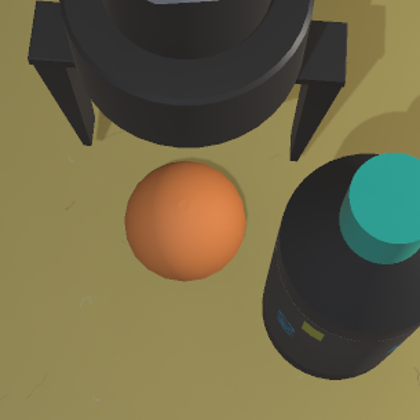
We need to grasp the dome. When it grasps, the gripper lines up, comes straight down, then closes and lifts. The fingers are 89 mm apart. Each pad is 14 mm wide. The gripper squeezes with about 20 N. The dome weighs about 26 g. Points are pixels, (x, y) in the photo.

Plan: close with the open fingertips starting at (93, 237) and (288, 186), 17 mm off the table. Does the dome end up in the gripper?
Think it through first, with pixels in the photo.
Way in: clear.
The fingers overlap it by 10 mm from their tips.
They meet a corner or a slope.
That's too steep for friction to hold.
Answer: No
